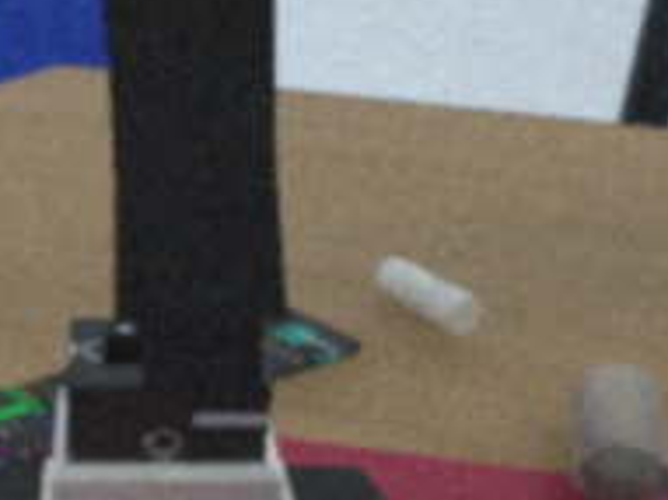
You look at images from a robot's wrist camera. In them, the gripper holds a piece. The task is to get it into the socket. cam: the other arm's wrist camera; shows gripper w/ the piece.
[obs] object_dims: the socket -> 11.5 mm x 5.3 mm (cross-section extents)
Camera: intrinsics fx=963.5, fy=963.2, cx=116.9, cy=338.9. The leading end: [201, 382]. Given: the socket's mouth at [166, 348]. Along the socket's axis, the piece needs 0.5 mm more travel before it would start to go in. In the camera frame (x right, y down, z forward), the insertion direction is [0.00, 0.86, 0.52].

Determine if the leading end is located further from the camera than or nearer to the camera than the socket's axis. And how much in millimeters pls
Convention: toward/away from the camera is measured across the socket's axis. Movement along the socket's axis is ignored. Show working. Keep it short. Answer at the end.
Leading end at [201, 382], socket at [166, 348]
Gap along the axis ≈ 0.5 mm
Pushed straight in, it lands at [201, 387]
Its miss has a component of 37.8 px nearer to the camera
Scale that way ≈ 5.95 px/mm
Offset = 37.8 / 5.95 = 6.4 mm
Answer: Nearer, 6.4 mm

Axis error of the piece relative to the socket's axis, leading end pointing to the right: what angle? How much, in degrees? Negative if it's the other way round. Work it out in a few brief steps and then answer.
Leading end at [201, 382]
30 mm back along its center line: [188, 33]
If it were straight, that would be at [220, 34]
The difference has a component of 31.7 px to the left
At about 13.94 px/mm, that's 31.7 / 13.94 = 2.3 mm
Its tail end leans asin(2.3 / 30) = 4° that way, so its leading end points to the right
Answer: 4
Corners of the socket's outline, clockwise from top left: [105, 333], [224, 333], [230, 363], [104, 363]
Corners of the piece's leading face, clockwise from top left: [146, 373], [254, 368], [259, 391], [146, 396]
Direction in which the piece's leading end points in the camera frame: [0.07, 0.86, 0.50]
